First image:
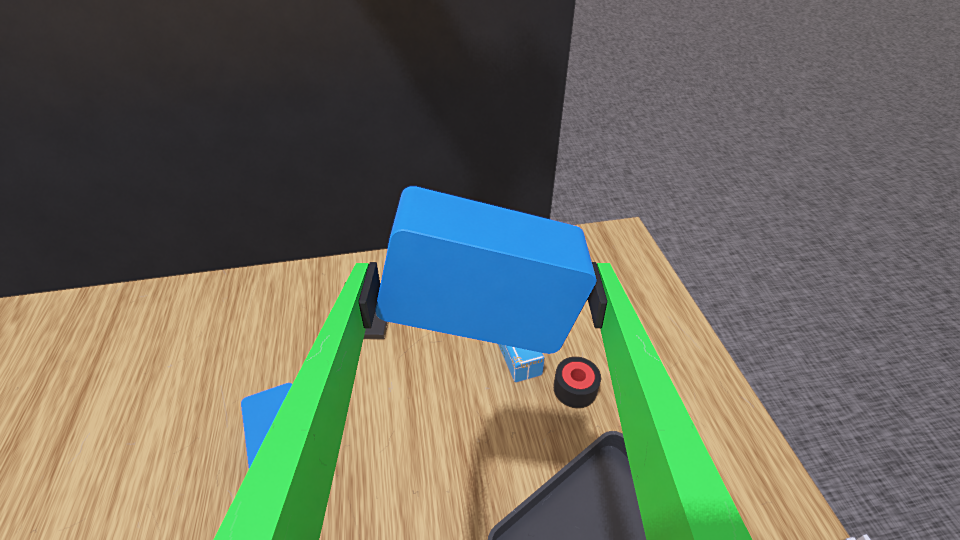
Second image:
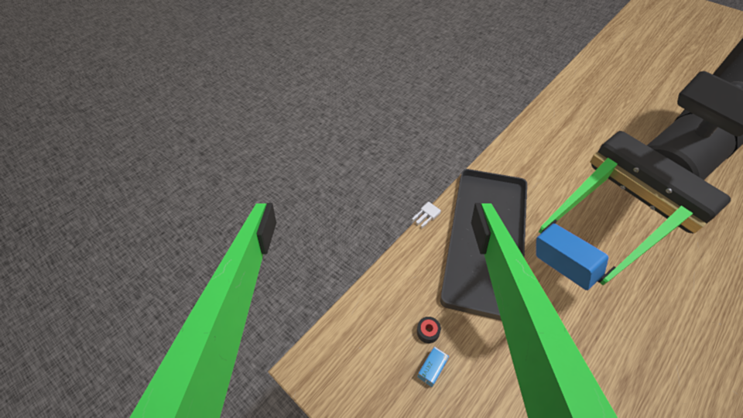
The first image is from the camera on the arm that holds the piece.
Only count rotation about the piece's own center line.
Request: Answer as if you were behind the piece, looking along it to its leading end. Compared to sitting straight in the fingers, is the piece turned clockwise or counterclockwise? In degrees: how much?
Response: 16° clockwise
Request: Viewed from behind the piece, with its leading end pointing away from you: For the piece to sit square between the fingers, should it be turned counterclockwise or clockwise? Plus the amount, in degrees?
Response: 16° counterclockwise
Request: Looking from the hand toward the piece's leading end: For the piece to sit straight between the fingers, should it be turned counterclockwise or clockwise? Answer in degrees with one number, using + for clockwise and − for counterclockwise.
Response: -16
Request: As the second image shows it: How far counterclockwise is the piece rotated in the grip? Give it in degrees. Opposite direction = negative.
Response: 16
